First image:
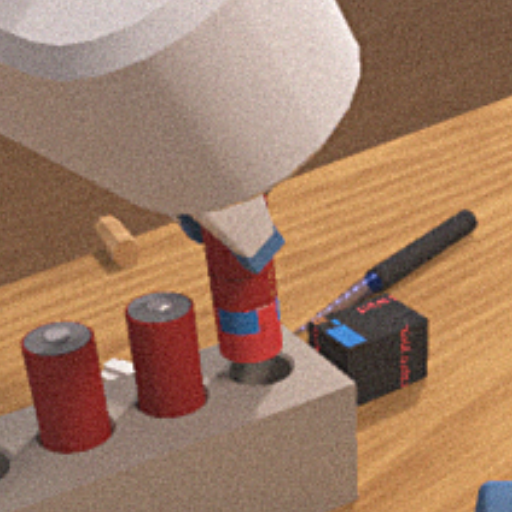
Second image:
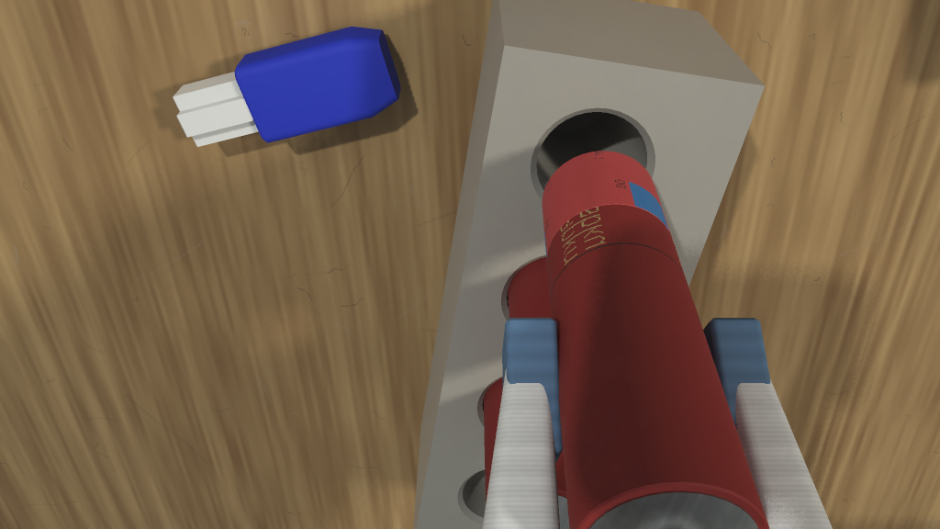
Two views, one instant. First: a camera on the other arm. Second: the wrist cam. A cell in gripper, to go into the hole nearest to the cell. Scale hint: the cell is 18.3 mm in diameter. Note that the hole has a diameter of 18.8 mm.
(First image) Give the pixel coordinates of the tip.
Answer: (251, 347)
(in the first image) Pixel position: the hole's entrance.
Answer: (259, 366)
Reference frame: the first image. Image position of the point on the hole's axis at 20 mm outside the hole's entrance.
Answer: (254, 306)
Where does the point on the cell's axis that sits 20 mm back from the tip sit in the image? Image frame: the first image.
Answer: (243, 285)
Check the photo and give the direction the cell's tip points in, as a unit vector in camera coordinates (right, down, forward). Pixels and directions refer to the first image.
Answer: [0.04, 0.83, 0.55]
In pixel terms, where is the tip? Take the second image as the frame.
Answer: (598, 200)
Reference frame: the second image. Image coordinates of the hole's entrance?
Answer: (592, 166)
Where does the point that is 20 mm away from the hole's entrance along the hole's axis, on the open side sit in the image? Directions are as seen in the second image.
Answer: (610, 227)
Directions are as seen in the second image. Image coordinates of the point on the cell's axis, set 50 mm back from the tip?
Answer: (645, 430)
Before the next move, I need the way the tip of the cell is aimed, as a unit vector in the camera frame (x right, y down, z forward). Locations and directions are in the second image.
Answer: [0.03, -0.57, 0.82]
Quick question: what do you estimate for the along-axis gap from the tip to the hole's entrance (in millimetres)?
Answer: 8 mm
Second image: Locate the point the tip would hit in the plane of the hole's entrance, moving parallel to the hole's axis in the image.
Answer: (592, 179)
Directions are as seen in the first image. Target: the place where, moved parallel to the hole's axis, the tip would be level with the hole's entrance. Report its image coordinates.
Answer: (253, 369)
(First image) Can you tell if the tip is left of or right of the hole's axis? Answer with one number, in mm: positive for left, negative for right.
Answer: +2
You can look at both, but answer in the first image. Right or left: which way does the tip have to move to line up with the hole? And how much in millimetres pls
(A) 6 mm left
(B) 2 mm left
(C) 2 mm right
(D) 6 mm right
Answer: C
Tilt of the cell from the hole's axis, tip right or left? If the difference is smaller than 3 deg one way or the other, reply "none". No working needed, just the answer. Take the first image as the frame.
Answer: none
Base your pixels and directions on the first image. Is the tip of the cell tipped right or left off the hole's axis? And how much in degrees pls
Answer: right, 2 deg
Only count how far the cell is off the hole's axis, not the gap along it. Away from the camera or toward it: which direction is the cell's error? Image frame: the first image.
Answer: Toward the camera.
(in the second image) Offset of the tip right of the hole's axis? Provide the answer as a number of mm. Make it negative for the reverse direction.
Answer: -1
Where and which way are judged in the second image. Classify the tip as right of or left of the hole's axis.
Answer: left
